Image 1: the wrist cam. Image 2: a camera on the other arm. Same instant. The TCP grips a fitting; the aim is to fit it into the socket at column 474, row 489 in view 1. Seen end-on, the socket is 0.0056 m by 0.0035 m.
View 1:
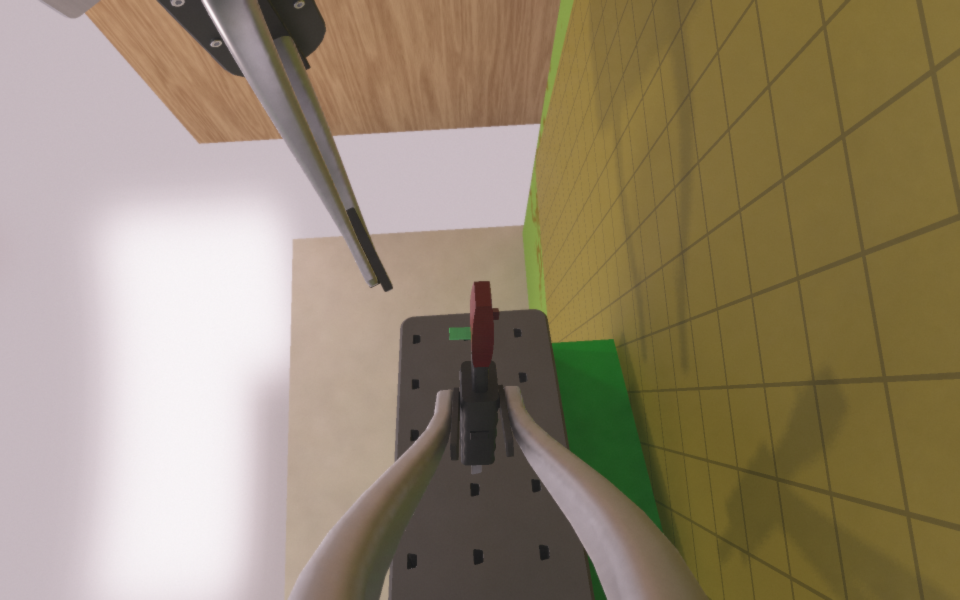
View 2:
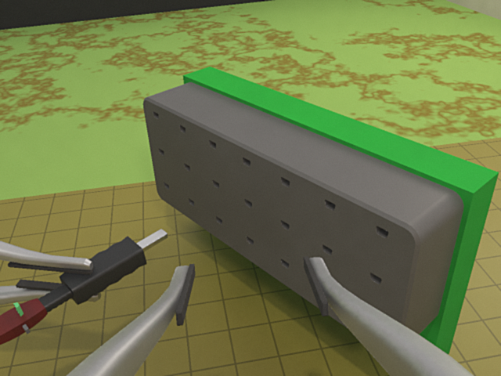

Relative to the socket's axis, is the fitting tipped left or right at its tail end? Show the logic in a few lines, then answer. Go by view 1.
Tip at (476, 467)
50 mm back along its center line: (479, 380)
If it were straight, that would be at (469, 380)
The difference has a component of 10.3 px right
At about 3.75 px/mm, that's 10.3 / 3.75 = 2.7 mm
Its tail end leans asin(2.7 / 50) = 3° that way, so its tip points left
So: Right
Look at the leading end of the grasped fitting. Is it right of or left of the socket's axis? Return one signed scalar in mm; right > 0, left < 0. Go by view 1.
1.1
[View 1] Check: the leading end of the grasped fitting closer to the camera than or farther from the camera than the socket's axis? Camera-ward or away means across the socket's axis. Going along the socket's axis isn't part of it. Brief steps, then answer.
View 1: tip at (476, 467), socket at (474, 489)
View 2: tip at (164, 233), socket at (248, 203)
Let g be the gap along the axis, d the offset away from view 1's camera, and s the offset to the right in view 1
s ≈ 1.1 mm
In view 1 it looks 7.0 mm out along the axis: 0.41 g + 0.91 d = 7.0
In view 2 it looks 41.7 mm out along the axis: 0.84 g - 0.41 d + 0.35 s = 41.7
Solving: g = 43.4 mm, d = -11.9 mm
So: Closer
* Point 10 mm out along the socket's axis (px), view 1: (473, 478)
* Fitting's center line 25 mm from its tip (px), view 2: (119, 260)
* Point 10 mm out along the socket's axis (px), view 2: (233, 211)
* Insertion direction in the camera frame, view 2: [0.73, -0.39, 0.56]
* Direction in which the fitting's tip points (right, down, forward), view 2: [0.73, -0.44, 0.52]
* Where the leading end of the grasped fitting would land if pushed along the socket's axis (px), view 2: (233, 196)
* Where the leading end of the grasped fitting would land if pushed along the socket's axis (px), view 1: (480, 519)
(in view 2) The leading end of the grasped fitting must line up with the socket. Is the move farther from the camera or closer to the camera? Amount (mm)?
9.9 mm closer
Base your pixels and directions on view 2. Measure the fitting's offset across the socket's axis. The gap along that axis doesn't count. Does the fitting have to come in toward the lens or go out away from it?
in
